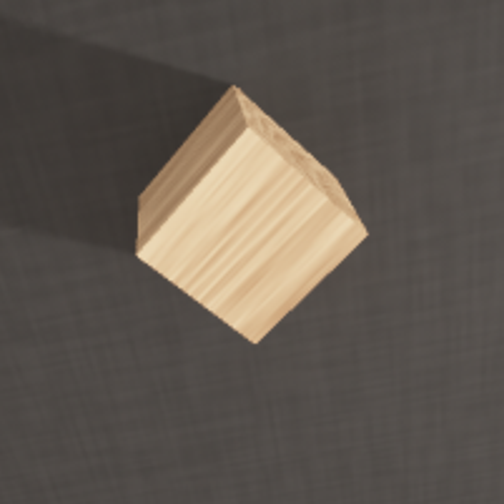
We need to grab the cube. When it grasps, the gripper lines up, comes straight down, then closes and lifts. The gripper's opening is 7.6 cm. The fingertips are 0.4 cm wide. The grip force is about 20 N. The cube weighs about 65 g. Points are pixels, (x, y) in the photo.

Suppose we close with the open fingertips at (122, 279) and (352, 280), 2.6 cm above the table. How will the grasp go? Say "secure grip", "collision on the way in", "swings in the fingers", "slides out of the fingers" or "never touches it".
slides out of the fingers
